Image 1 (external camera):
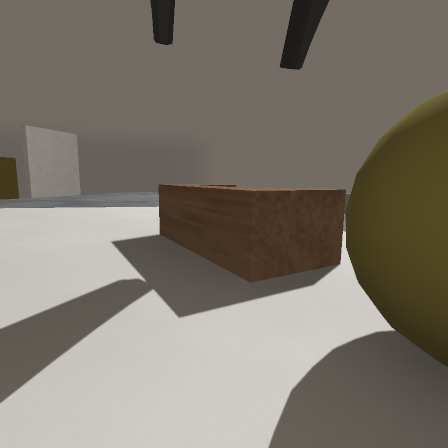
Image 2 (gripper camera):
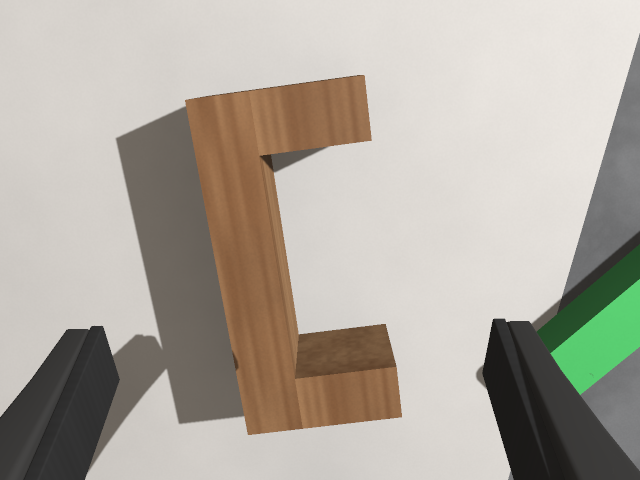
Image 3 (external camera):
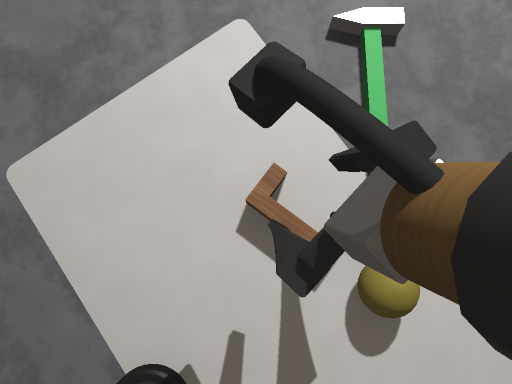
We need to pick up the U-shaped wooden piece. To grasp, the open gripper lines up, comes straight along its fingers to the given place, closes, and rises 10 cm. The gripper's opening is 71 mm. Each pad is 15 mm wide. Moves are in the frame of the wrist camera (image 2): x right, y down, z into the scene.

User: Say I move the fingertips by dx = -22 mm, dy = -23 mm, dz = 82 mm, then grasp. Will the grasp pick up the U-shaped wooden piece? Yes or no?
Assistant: Yes
